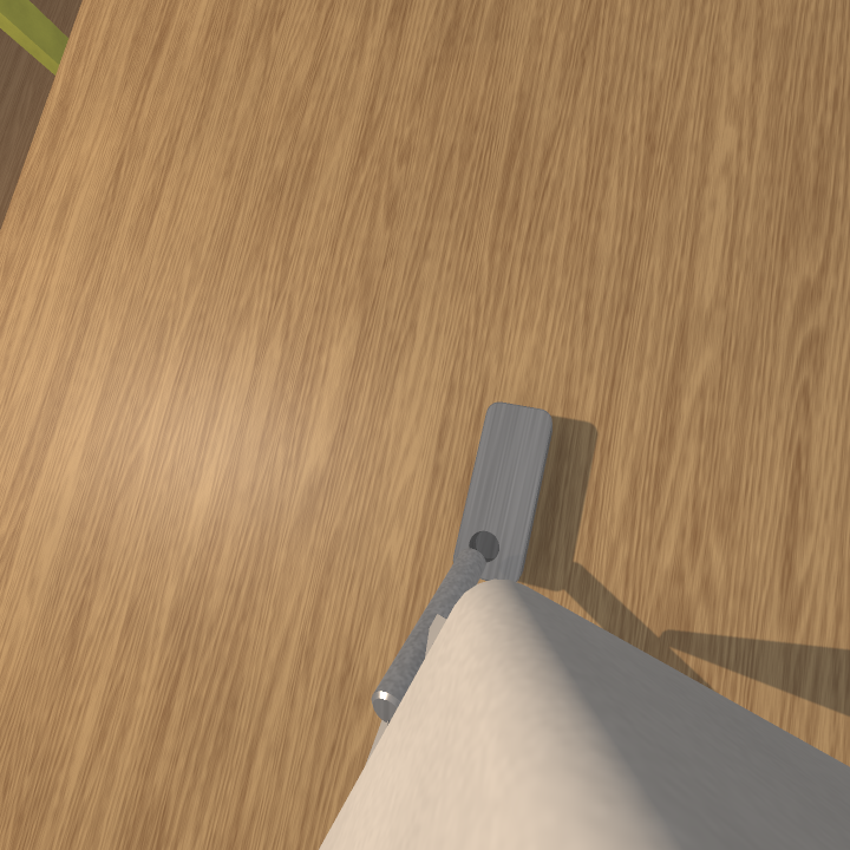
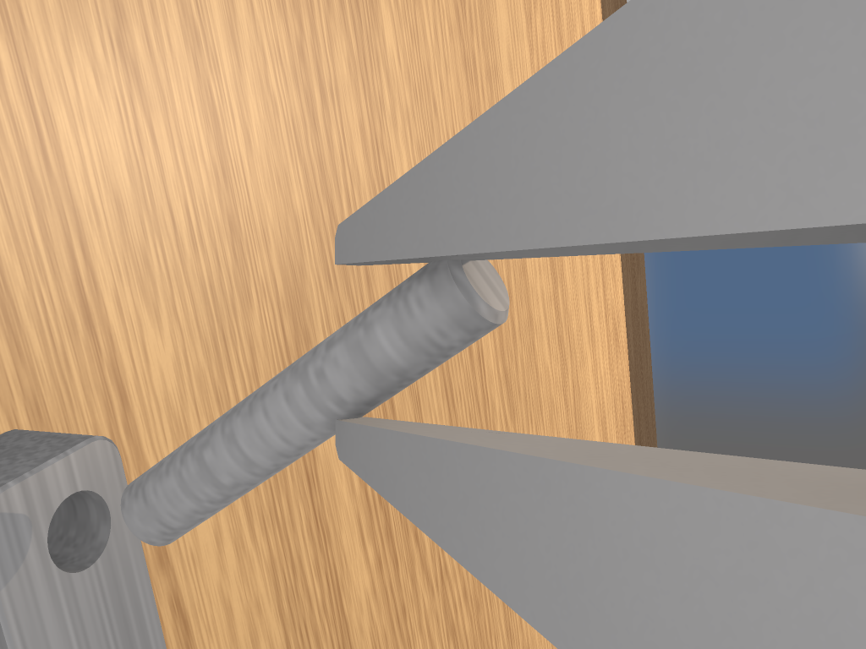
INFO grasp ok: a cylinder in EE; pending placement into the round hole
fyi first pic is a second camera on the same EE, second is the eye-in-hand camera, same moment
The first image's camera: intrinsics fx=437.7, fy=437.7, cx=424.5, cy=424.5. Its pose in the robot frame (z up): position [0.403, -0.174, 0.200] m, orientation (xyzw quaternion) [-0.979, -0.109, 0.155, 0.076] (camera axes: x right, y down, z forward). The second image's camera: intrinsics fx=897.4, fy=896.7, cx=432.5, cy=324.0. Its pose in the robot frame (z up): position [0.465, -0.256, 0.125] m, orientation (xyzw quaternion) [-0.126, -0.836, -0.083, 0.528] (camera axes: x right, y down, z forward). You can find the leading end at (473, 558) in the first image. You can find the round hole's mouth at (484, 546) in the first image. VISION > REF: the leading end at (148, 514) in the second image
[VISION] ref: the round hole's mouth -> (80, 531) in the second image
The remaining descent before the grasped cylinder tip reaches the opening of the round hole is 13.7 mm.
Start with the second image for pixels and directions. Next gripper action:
Swing the cylinder's rear end 28° down in the image and 16° away from the camera, pivoting on its leading end. Move the cylinder 3.7 mm down in the image and 1.3 mm away from the camera. Then push it straight in.
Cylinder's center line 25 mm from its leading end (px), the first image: (447, 604)
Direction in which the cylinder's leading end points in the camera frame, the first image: [0.42, -0.33, 0.84]
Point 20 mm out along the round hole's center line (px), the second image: (183, 546)
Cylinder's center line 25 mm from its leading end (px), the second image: (259, 436)
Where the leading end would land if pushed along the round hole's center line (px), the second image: (79, 505)
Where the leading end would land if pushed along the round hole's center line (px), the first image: (479, 555)
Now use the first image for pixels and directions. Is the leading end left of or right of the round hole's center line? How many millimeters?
1.9 mm left
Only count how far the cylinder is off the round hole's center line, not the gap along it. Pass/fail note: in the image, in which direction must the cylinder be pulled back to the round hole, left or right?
Right
